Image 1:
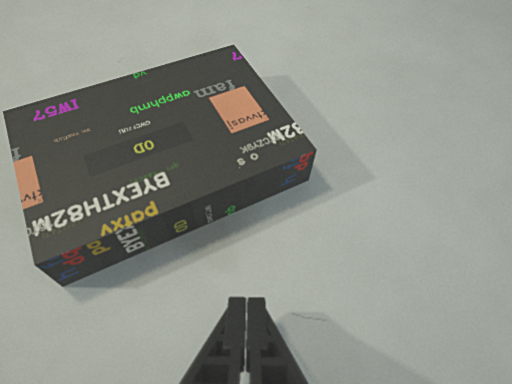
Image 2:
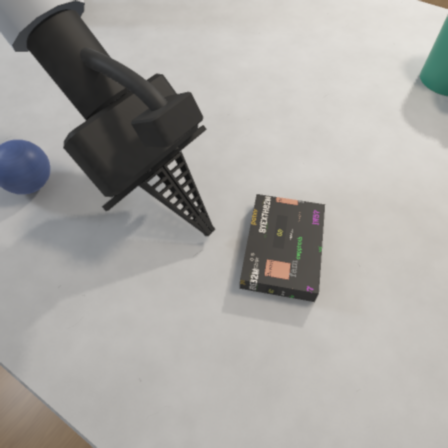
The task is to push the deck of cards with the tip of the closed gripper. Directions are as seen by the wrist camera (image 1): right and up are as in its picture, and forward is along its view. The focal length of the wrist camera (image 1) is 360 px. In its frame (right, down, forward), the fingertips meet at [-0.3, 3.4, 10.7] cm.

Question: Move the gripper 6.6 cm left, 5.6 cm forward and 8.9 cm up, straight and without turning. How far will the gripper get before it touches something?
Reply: About 3.3 cm

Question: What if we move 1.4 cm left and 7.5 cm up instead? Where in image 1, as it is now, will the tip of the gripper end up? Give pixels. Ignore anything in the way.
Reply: [198, 53]

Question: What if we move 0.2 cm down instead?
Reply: [246, 315]
